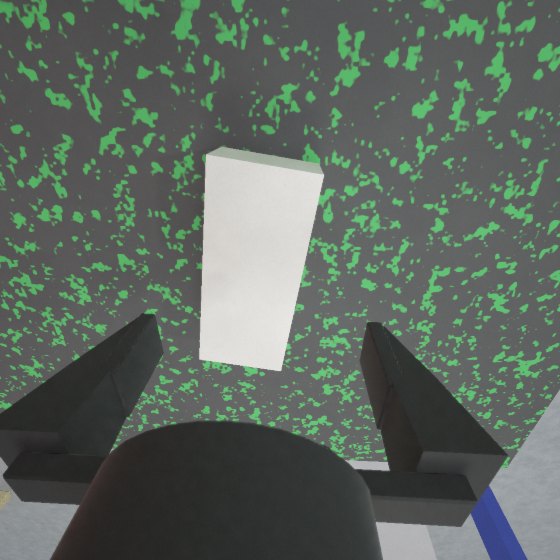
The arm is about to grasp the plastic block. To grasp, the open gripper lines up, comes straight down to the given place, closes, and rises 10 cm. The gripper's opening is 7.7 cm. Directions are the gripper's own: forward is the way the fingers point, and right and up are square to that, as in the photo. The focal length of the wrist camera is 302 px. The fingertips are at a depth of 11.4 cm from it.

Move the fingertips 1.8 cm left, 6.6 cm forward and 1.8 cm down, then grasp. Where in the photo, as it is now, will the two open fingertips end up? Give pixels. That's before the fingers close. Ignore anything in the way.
(177, 285) and (305, 290)

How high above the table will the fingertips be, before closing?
2.9 cm

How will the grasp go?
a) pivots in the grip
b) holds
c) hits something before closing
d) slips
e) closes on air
b
